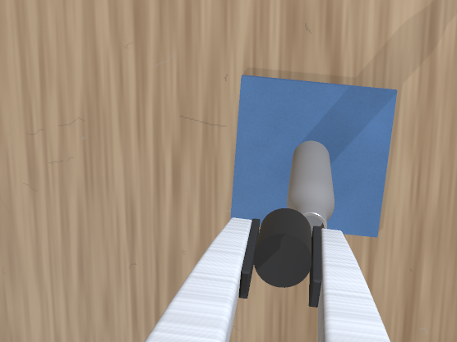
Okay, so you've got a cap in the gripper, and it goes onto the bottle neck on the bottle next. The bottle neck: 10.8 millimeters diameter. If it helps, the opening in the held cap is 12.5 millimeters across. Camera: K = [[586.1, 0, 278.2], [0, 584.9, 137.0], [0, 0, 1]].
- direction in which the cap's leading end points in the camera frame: [0.05, -0.22, 0.97]
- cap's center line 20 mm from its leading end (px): (282, 258)
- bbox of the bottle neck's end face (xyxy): [293, 212, 327, 244]
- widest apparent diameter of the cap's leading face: 51 px
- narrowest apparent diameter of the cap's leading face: 48 px
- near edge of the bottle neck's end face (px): (311, 212)
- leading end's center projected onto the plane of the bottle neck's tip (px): (286, 226)
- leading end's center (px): (285, 232)
